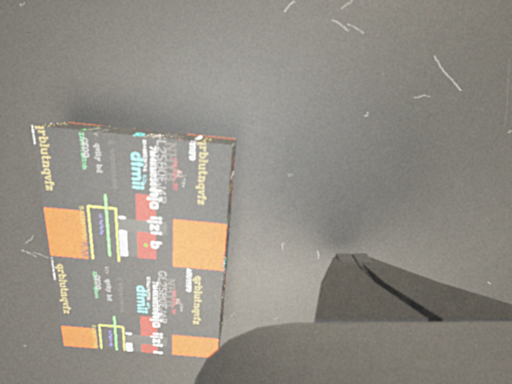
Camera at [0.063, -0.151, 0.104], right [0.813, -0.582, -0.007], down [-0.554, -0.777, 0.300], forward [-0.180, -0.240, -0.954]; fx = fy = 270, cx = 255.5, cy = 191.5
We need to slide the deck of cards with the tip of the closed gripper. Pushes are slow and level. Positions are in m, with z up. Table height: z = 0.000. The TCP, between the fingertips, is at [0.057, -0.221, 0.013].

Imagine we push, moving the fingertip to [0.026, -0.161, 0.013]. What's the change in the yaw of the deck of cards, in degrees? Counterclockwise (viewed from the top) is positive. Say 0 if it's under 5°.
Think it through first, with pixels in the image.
The push goes from [349, 269] to [190, 194].
In the image, it goes mostly left.
The center of mass is at [147, 246]. Projected to the push's height, it's at [142, 251].
The push's line passes above the center of mass.
Pushing left, above the center of mass, turns it counterclockwise.
Answer: 22
